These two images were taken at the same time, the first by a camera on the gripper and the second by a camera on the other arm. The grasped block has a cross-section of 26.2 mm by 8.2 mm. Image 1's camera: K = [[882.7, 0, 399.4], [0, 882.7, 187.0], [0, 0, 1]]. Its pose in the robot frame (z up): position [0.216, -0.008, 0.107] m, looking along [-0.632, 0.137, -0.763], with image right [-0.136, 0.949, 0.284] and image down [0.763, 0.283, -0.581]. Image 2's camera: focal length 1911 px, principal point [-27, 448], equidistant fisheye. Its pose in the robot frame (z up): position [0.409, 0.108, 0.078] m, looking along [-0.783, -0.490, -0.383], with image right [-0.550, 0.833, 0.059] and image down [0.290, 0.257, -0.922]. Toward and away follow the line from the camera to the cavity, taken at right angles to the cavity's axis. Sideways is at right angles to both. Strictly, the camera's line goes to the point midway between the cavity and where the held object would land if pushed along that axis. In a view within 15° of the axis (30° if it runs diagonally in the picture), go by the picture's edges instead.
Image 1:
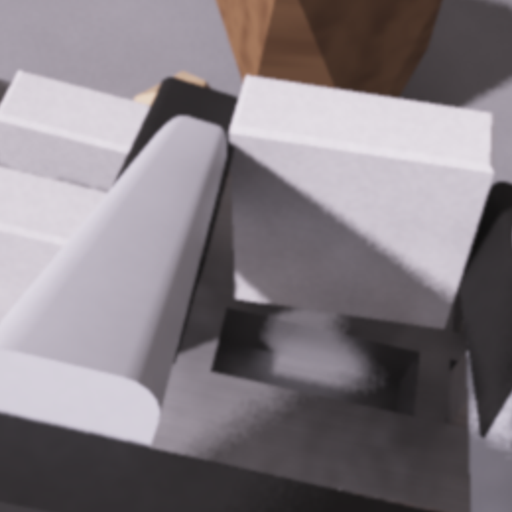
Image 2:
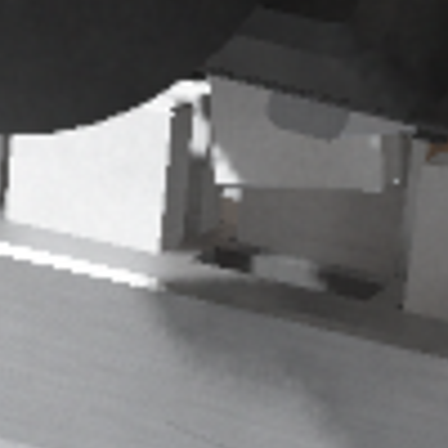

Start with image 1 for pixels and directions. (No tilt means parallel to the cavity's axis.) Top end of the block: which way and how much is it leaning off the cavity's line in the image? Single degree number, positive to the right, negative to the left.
-9.6°
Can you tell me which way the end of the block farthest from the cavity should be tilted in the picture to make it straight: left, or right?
Right
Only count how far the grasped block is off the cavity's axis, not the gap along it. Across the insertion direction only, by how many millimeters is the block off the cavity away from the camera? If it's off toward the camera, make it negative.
+4.2 mm
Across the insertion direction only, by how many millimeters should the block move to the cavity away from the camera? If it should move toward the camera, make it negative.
-4.2 mm
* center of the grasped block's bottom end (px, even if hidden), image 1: [344, 288]
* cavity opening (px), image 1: [319, 361]
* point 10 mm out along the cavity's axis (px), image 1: [336, 327]
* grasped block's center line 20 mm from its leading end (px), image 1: [357, 191]
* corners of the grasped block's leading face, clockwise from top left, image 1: [252, 252], [442, 280], [439, 326], [241, 297]
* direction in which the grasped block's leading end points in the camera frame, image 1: [-0.12, 0.63, 0.77]
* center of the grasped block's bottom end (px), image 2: [307, 185]
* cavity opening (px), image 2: [288, 273]
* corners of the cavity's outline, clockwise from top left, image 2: [189, 260], [216, 246], [388, 285], [365, 301]
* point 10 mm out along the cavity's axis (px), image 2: [296, 207]
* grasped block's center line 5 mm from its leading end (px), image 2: [306, 151]
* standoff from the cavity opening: 12.4 mm
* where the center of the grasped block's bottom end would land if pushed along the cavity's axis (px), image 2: [298, 266]
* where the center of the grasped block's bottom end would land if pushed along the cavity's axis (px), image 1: [323, 333]
